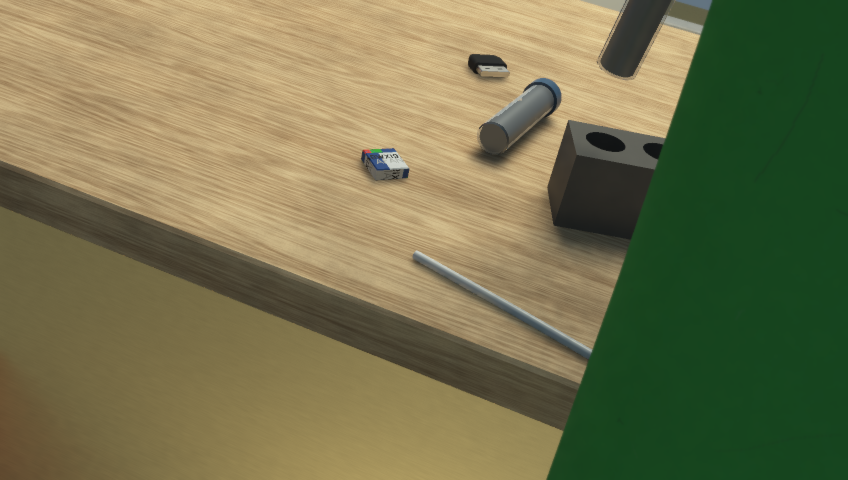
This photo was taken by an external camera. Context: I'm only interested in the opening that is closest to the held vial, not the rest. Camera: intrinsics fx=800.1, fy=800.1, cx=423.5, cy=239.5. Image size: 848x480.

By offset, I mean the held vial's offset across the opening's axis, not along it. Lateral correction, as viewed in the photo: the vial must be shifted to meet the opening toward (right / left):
Right
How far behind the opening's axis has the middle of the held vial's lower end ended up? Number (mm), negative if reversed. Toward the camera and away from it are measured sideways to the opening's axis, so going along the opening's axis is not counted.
-9.0
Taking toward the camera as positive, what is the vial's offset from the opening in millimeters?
9.0 mm
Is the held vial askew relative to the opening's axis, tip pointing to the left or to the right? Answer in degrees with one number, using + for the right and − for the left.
-7.6
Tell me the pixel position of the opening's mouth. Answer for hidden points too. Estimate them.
(605, 141)
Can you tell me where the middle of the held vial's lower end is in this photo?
(615, 70)
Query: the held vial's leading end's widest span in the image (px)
38
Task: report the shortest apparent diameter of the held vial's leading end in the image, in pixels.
14
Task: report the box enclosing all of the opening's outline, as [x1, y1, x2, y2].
[585, 132, 625, 151]
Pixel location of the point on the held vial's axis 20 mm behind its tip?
(632, 36)
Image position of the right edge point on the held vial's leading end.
(632, 77)
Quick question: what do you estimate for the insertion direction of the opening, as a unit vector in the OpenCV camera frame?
[-0.18, 0.81, 0.55]
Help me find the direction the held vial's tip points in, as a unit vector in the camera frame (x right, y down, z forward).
[-0.29, 0.75, 0.60]
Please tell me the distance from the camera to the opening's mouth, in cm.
46.9 cm
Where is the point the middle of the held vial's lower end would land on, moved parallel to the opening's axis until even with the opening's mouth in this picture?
(590, 143)
